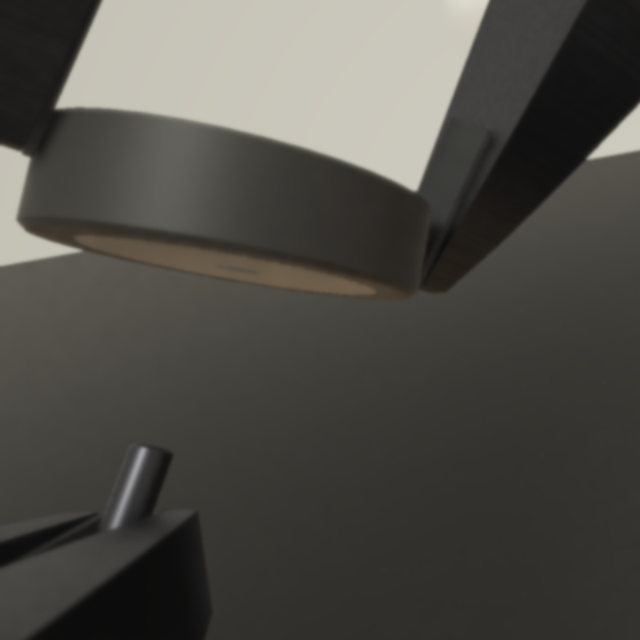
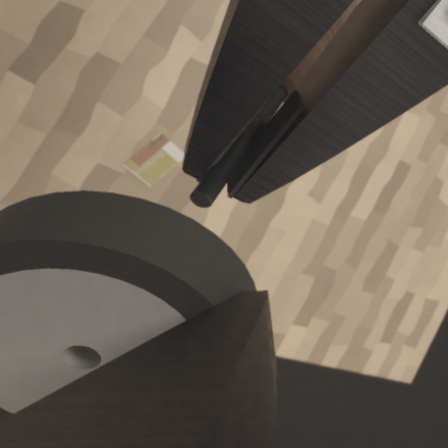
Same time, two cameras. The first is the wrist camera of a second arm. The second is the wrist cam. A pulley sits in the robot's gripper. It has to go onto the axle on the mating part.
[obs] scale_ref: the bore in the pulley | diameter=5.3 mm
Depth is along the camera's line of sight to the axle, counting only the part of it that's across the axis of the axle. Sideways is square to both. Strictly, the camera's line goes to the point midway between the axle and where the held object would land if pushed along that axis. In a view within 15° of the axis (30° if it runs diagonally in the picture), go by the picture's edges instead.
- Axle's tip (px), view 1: (153, 447)
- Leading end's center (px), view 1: (238, 269)
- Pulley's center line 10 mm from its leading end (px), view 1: (252, 197)
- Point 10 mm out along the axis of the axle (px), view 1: (182, 368)
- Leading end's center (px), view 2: (121, 298)
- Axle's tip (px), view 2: (200, 200)
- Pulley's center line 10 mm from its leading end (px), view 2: (92, 342)
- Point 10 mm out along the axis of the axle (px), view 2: (175, 235)
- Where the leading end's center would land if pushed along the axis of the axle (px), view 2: (190, 203)
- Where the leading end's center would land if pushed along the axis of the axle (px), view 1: (172, 451)
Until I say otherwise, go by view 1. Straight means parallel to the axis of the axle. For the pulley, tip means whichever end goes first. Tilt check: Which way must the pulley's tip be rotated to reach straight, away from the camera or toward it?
The tip must be rotated 9.7° toward the camera.
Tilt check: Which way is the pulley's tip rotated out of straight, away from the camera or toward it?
The tip is rotated 9.7° away from the camera.
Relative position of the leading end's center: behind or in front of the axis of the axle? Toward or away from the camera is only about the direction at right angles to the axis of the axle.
Behind
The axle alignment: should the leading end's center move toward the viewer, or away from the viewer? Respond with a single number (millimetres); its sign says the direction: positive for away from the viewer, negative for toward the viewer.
-1.4
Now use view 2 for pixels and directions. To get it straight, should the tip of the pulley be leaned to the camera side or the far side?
Lean it 12.1° to the camera side.
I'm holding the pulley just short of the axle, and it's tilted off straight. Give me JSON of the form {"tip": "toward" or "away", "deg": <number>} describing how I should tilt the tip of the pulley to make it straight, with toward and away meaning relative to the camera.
{"tip": "toward", "deg": 12.1}
